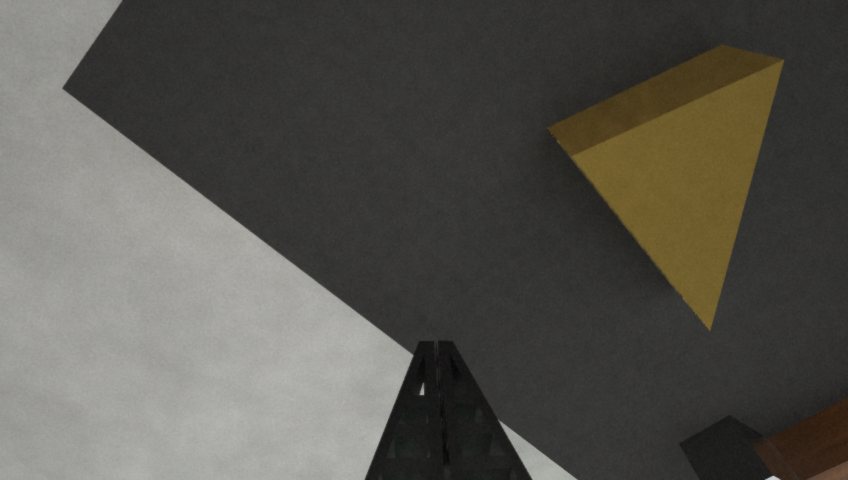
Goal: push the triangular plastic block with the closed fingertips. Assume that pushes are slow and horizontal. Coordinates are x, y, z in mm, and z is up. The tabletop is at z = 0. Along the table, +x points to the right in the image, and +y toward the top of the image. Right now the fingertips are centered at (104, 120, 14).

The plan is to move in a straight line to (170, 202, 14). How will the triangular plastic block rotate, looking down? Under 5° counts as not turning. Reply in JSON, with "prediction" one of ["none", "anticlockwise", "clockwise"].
{"prediction": "clockwise"}

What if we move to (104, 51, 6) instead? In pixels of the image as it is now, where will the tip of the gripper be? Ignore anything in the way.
(431, 444)
